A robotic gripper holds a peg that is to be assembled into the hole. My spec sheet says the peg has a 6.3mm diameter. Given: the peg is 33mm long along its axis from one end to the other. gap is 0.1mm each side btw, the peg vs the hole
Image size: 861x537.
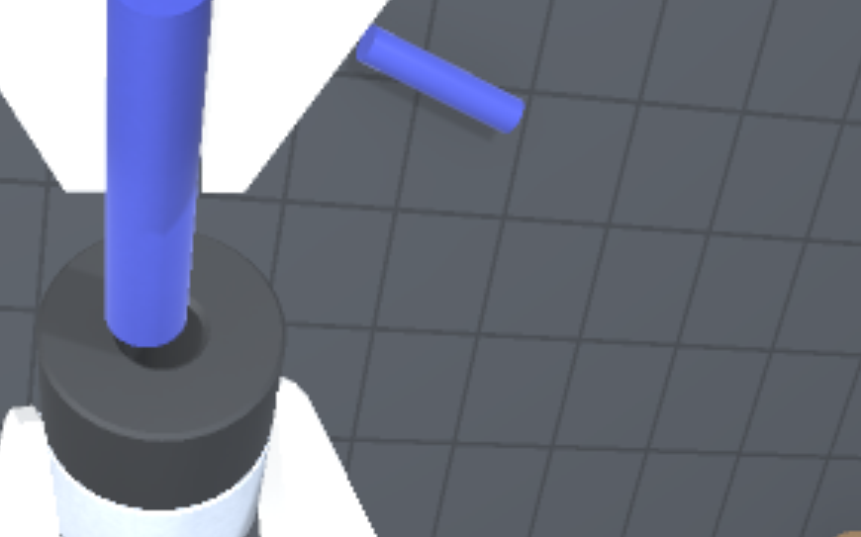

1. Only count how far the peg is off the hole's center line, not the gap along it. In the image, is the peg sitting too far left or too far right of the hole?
Left

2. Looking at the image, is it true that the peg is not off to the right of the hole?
Yes
